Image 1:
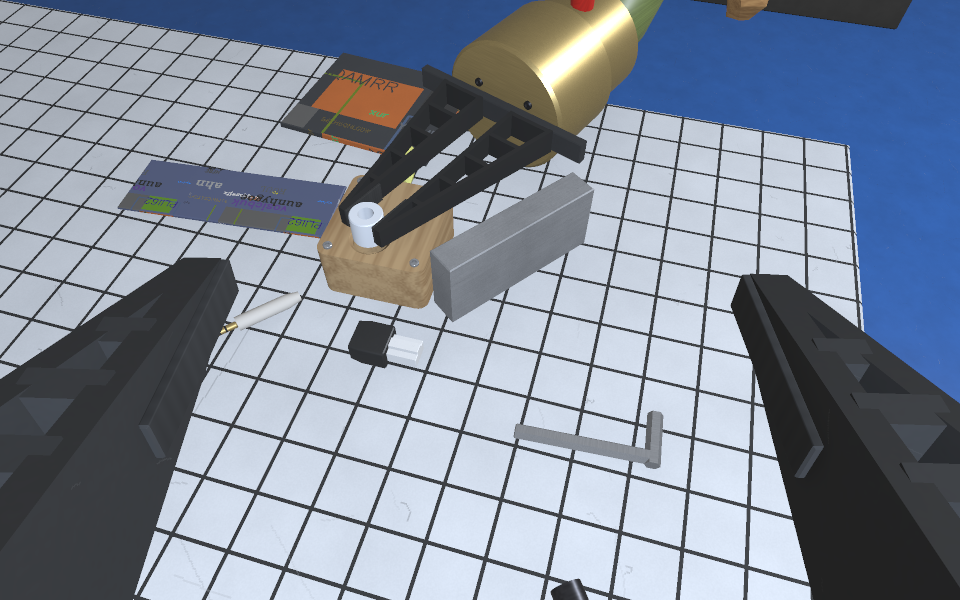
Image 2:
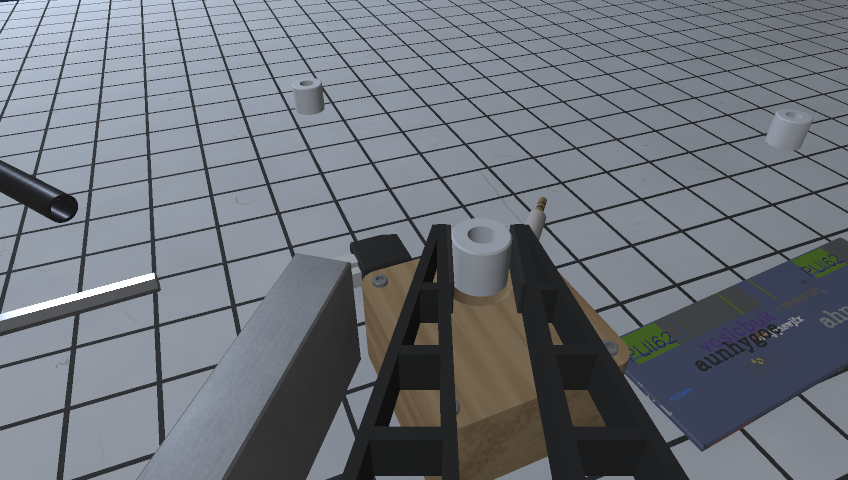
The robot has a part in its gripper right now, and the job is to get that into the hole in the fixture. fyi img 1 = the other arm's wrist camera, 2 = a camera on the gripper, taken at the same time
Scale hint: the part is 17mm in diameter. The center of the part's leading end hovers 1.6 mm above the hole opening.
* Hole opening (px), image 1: (370, 237)
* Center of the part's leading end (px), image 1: (369, 235)
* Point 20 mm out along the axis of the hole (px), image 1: (364, 209)
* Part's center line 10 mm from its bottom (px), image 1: (367, 221)
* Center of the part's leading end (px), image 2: (478, 276)
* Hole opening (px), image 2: (476, 280)
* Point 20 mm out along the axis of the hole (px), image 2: (480, 225)
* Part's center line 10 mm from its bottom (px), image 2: (480, 250)
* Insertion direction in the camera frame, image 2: [0.00, 0.79, 0.61]
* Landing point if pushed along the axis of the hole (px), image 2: (478, 280)
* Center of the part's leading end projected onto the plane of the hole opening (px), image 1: (370, 237)
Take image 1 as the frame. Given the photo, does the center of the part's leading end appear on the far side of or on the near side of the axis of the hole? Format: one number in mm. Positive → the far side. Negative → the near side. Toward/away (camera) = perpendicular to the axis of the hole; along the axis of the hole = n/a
0.5
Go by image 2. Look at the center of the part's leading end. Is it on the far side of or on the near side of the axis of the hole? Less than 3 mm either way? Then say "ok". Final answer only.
ok
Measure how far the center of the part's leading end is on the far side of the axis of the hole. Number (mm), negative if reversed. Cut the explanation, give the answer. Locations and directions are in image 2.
-0.2
